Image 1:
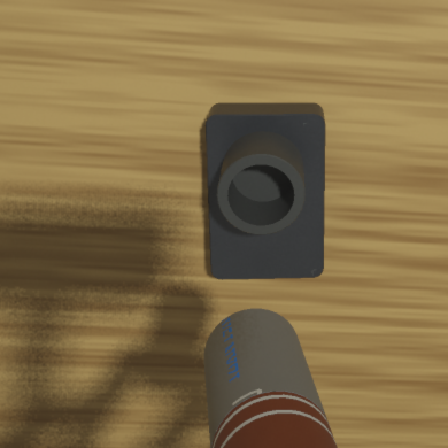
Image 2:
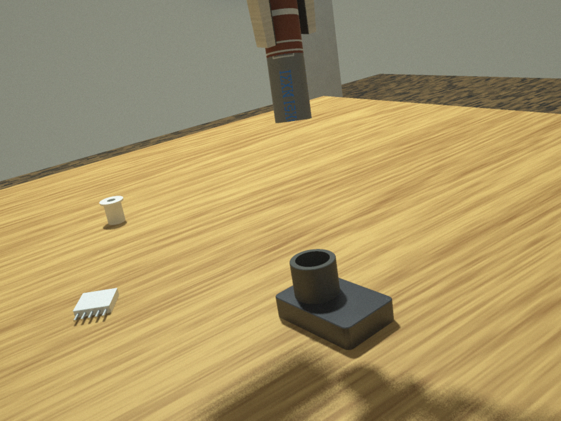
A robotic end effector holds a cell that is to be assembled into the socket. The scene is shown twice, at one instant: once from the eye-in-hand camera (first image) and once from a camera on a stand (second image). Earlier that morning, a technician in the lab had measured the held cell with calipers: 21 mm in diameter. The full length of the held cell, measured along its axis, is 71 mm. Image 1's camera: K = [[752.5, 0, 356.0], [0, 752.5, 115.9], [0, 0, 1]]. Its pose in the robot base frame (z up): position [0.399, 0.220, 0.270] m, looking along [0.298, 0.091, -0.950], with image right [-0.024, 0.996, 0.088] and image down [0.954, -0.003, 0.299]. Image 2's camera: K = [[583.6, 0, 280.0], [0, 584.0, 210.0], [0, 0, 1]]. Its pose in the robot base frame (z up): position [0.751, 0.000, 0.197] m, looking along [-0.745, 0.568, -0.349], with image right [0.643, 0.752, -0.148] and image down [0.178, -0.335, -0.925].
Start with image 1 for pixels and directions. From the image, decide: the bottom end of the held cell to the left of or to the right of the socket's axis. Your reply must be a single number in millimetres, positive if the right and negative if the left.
1

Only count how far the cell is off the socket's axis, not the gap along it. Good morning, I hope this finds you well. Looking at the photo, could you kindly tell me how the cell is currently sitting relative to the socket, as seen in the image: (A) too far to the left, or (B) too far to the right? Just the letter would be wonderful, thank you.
B

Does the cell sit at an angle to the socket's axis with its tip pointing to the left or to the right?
left

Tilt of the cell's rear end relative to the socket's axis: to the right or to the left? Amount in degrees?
right, 7 degrees

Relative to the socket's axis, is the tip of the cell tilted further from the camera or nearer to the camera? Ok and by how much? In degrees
further, 9 degrees

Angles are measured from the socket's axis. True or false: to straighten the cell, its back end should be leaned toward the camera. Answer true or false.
false
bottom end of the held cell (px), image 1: [252, 352]
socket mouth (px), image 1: [261, 195]
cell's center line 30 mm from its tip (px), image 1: [268, 427]
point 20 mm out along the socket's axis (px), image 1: [259, 221]
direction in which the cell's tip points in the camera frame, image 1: [-0.23, -0.15, 0.96]
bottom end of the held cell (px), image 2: [293, 121]
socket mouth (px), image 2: [312, 258]
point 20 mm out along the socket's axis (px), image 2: [308, 229]
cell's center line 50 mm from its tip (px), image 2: [281, 31]
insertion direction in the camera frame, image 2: [0.15, 0.93, 0.35]
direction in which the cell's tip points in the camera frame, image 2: [0.14, 0.98, 0.15]
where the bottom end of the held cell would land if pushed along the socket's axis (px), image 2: [313, 258]
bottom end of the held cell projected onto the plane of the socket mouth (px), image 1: [263, 195]
